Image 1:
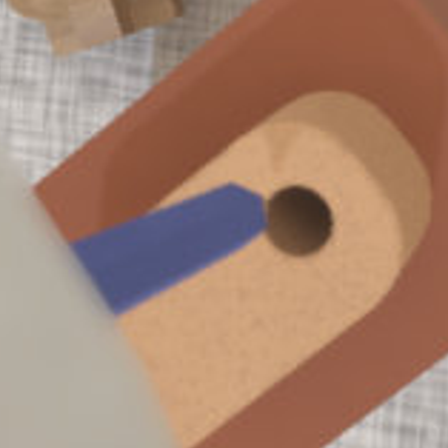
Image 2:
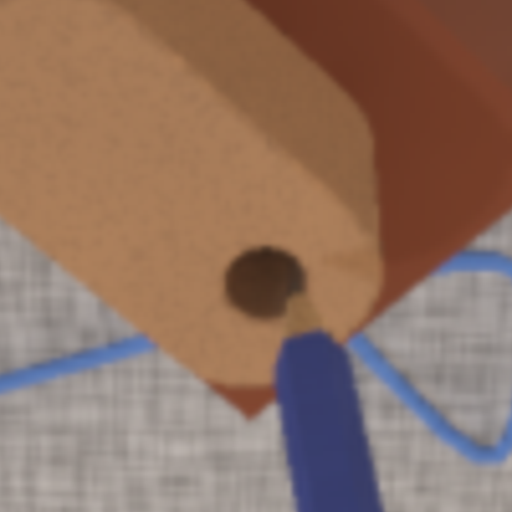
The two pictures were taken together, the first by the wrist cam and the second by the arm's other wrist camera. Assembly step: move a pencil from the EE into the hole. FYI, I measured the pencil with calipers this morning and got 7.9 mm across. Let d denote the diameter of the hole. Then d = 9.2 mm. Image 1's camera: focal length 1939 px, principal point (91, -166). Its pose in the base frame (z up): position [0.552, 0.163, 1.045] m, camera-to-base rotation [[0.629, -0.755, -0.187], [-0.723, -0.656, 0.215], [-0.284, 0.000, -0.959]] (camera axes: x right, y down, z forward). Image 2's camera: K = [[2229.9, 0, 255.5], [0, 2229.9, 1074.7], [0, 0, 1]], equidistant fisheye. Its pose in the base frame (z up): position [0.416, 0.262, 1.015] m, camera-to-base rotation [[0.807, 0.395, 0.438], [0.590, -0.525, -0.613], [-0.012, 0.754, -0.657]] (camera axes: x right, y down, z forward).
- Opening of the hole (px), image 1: (297, 221)
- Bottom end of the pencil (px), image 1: (264, 202)
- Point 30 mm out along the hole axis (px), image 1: (249, 272)
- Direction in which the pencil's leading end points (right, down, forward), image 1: [0.28, 0.09, 0.95]
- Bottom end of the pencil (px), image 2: (295, 284)
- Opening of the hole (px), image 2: (266, 285)
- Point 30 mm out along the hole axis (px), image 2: (263, 430)
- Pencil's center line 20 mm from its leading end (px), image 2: (313, 378)
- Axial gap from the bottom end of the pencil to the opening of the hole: 5.8 mm
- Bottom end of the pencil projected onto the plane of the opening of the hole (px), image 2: (295, 259)
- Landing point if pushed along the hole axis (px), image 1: (273, 194)
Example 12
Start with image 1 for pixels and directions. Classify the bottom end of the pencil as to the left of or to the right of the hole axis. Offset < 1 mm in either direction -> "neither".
Left
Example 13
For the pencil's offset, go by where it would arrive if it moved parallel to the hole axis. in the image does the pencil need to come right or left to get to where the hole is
right
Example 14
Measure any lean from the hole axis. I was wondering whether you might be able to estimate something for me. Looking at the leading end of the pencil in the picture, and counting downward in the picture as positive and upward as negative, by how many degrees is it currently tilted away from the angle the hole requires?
+5°
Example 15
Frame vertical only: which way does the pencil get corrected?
Toward the bottom
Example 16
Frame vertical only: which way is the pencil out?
Toward the top
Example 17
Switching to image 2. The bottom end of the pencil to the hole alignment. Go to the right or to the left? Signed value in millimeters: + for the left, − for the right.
3.2
